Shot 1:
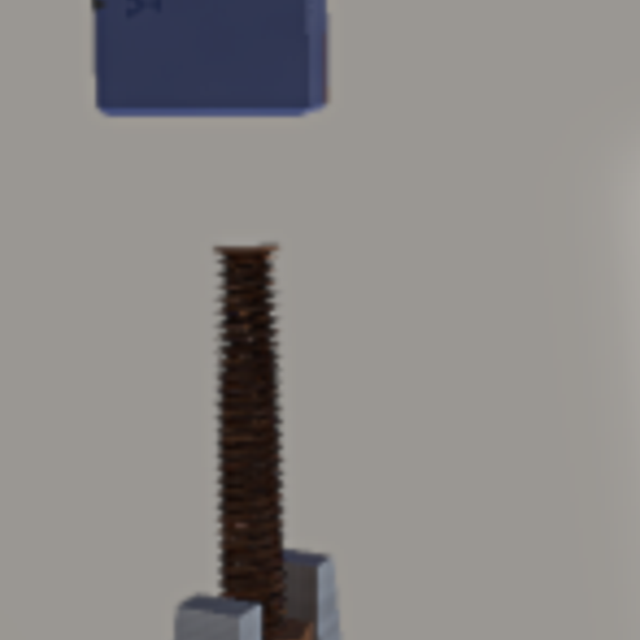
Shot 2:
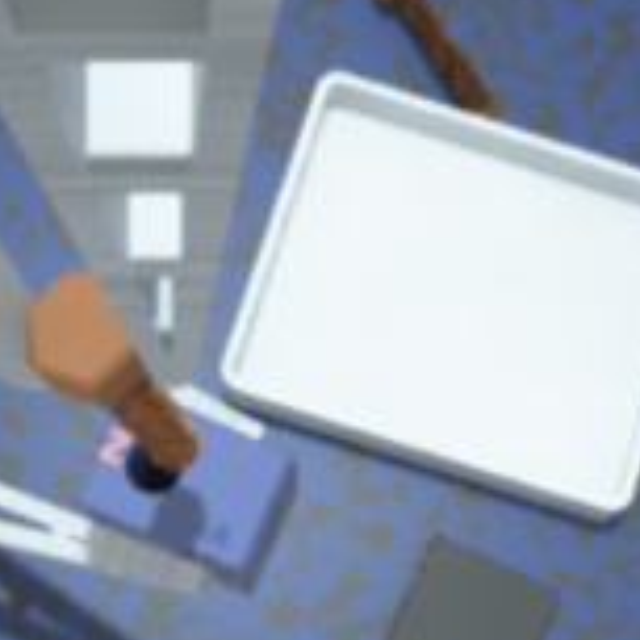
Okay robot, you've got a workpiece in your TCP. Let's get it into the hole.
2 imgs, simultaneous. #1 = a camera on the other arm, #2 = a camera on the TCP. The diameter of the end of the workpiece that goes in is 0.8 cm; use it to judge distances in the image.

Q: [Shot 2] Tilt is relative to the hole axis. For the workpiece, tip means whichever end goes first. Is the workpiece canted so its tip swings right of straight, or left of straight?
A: Right
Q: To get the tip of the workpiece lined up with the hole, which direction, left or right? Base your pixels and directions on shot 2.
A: Left
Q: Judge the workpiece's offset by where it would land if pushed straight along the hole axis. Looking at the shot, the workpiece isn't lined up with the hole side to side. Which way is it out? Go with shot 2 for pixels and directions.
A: Right
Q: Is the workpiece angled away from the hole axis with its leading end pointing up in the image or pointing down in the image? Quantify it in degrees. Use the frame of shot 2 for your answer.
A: Down, 4 degrees
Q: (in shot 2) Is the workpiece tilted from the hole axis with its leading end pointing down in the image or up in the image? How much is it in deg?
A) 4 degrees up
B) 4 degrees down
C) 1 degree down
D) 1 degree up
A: B
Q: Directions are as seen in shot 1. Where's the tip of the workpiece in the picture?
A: (246, 245)
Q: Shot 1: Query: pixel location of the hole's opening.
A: (216, 114)
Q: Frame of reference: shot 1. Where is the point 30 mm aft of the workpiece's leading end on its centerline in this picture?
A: (250, 504)
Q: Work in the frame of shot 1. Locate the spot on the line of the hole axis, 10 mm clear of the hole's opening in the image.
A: (218, 204)
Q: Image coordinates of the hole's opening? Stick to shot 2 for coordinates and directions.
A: (153, 465)
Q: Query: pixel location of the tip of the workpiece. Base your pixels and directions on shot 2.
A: (176, 445)
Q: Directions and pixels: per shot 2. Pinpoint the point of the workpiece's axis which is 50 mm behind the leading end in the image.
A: (86, 335)
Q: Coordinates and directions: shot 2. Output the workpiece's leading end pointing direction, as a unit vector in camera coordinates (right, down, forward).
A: [0.11, 0.09, 0.99]
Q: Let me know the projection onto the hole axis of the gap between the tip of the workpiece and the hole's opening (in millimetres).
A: 15 mm
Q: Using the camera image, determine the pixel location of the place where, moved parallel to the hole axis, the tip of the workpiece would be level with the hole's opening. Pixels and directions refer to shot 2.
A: (185, 463)
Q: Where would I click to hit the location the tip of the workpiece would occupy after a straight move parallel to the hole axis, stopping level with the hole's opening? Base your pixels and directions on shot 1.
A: (243, 112)
